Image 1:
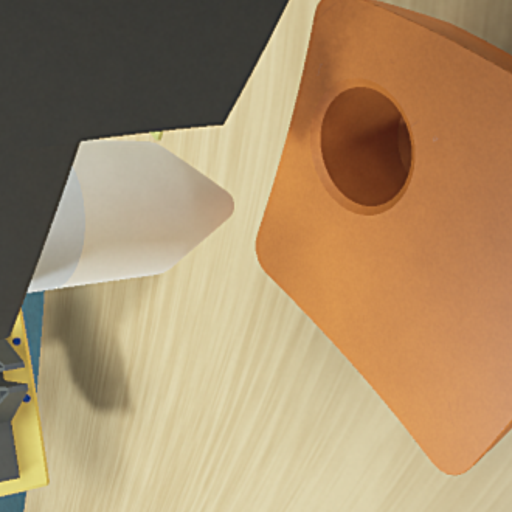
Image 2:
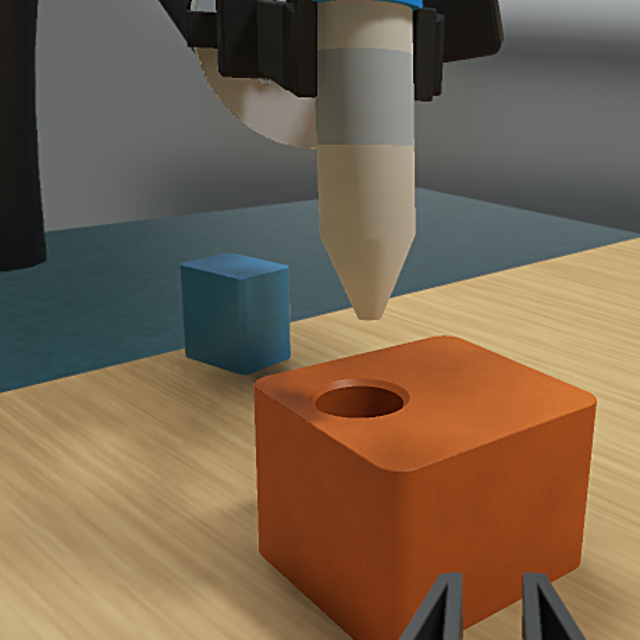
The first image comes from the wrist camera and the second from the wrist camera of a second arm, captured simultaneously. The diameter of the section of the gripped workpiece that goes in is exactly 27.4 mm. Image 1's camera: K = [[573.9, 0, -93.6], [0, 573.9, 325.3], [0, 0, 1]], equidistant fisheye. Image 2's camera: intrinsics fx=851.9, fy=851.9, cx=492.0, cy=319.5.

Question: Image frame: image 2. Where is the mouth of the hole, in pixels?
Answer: (359, 397)
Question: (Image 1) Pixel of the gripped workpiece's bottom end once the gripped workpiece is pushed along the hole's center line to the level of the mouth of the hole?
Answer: (312, 191)
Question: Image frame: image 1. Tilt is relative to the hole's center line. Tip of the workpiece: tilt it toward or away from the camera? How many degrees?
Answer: Toward, 7°
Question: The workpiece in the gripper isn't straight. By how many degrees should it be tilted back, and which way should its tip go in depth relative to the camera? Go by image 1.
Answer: 7°, tip toward the camera
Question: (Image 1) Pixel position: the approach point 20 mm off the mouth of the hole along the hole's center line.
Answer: (312, 149)
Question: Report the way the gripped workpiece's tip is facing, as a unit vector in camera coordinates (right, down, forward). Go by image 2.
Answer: [0.00, 0.98, 0.17]
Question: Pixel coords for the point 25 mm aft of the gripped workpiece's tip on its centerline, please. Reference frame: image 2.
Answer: (367, 233)
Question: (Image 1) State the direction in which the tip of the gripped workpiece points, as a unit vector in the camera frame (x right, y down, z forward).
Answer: [0.95, -0.14, 0.28]
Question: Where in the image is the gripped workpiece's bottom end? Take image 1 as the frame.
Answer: (223, 204)
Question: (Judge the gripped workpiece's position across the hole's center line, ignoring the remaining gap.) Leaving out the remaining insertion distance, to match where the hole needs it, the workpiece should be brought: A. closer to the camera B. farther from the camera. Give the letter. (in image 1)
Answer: A
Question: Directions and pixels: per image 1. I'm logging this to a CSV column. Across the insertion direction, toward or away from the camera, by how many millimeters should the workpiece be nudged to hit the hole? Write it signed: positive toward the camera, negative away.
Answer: 18.2
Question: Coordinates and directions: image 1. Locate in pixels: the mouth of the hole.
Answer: (359, 146)
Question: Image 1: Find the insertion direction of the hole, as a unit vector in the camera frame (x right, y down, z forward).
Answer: [0.97, -0.21, 0.15]
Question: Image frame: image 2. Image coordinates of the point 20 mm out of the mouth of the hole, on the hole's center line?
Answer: (360, 340)
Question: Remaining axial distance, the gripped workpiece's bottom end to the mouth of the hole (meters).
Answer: 0.0341 m
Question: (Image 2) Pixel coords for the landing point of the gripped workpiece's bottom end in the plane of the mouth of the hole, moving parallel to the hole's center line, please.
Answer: (368, 423)
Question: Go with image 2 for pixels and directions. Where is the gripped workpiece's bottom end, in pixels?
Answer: (369, 318)
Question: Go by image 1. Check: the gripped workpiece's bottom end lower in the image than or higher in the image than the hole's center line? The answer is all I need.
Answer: lower
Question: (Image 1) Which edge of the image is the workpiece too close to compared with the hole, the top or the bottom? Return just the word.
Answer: bottom
